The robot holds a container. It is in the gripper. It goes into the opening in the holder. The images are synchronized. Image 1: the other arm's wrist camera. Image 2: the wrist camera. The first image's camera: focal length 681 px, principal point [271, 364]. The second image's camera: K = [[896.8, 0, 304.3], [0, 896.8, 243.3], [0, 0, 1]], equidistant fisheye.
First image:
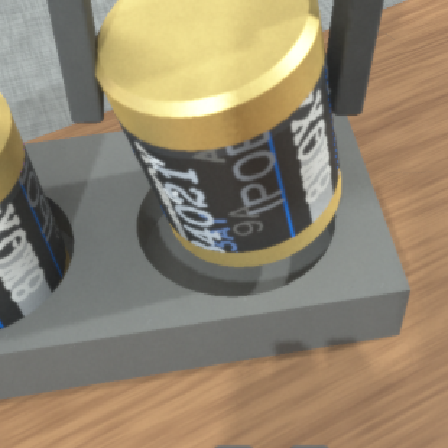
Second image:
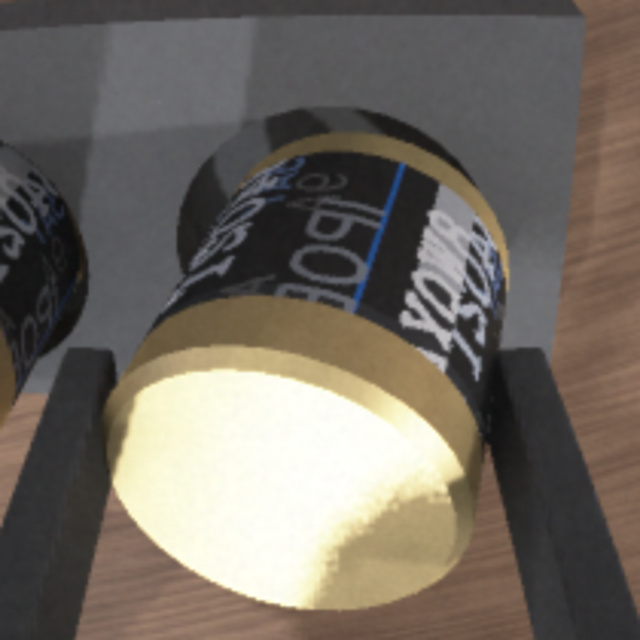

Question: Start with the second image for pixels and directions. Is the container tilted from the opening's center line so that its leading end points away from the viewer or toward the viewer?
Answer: toward
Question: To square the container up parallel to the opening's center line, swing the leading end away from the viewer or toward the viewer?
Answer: away
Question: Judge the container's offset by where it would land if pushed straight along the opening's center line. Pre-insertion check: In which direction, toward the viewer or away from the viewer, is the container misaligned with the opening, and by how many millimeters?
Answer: Toward the viewer, 3.0 mm
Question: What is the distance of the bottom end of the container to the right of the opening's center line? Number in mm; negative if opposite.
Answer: 5.7
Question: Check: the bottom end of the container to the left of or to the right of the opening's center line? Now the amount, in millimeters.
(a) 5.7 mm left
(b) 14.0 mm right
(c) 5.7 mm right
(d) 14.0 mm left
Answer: c
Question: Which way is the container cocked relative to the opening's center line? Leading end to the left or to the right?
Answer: right
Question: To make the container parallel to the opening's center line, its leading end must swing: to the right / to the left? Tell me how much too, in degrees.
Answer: left, 9.5°
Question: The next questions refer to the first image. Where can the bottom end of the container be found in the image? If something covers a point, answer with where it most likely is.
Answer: [254, 197]
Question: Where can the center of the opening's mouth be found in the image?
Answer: [236, 217]
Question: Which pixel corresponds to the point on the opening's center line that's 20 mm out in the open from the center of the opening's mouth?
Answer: [231, 164]
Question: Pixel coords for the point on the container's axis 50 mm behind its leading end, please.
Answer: [210, 53]
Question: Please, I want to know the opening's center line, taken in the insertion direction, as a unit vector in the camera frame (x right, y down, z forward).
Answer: [0.02, 0.53, 0.85]
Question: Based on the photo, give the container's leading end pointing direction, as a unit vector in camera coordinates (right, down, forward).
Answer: [0.17, 0.44, 0.88]
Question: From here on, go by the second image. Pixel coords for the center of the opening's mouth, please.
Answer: [333, 255]
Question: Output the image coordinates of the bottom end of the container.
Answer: [365, 256]
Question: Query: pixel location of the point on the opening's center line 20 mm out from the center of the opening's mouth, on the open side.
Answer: [326, 317]
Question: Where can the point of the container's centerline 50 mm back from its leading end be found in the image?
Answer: [291, 462]
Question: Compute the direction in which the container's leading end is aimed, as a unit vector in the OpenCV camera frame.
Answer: [0.25, -0.55, 0.80]
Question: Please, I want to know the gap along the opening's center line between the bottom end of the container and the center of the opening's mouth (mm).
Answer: 4.4 mm
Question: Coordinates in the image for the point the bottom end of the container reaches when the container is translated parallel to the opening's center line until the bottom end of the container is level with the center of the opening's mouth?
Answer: [365, 244]
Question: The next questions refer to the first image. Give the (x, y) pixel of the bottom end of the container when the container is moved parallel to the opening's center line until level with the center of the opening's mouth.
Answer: [254, 208]
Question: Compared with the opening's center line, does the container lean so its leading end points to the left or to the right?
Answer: right
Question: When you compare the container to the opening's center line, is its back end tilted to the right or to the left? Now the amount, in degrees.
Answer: left, 9.4°
